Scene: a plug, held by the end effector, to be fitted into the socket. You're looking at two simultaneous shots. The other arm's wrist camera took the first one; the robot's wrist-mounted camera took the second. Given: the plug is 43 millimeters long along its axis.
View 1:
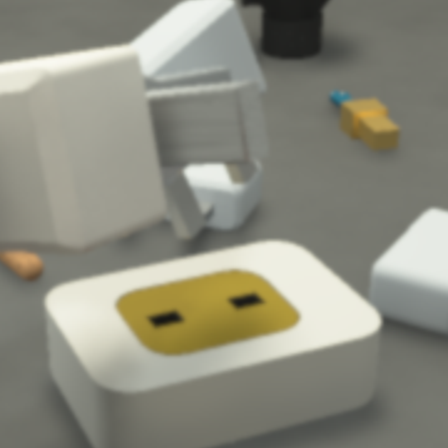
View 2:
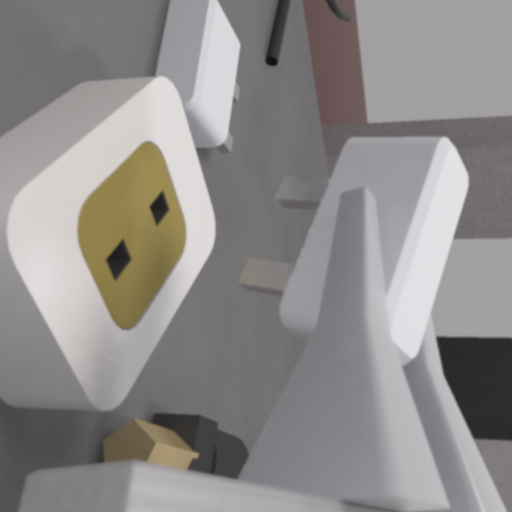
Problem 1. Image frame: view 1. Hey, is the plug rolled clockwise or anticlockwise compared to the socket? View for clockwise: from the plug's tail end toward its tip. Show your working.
Across its tip, its midline runs from (185,239) to (253,171)
Matched to the socket, that would run from (169,234) to (270,175)
So it's rolled about 27° anticlockwise
Answer: Anticlockwise
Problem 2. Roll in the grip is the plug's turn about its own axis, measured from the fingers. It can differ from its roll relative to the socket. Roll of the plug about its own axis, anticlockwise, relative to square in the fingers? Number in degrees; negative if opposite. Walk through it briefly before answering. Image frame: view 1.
Across its tip, its midline runs from (185,239) to (253,171)
Square in the fingers, that would run from (188,239) to (250,171)
So it's rolled about 3° clockwise
Answer: -3
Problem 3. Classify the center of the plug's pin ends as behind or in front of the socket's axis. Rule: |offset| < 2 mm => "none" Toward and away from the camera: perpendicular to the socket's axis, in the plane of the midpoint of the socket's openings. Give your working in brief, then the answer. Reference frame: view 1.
View 1: tip at (220,204), socket at (206,309)
View 2: tip at (264,231), socket at (140,232)
Let g be the gap along the axis, d the offset away from view 1's camera, and s the offset to the right in view 1
s ≈ 3.1 mm
In view 1 it looks 24.9 mm out along the axis: 0.86 g + 0.51 d = 24.9
In view 2 it looks 0.4 mm across the axis (down is positive): -0.99 d - 0.13 s = 0.4
Solving: g = 29.4 mm, d = -0.8 mm
Answer: none
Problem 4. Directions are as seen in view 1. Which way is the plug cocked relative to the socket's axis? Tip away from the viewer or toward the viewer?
Away
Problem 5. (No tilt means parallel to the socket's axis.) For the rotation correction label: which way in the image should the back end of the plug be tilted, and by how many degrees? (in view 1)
Right, 22°
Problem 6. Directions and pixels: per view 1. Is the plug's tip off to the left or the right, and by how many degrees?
The right, 22°
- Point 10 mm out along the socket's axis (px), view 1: (206,274)
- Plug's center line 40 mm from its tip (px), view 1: (155,54)
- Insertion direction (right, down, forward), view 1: [0.03, 0.87, 0.49]
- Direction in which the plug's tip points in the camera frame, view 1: [0.40, 0.79, 0.46]
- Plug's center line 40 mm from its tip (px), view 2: (421,247)
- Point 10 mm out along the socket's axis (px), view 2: (180,231)
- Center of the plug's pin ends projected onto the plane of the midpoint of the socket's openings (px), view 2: (147,233)
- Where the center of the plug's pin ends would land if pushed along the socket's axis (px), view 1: (218,311)
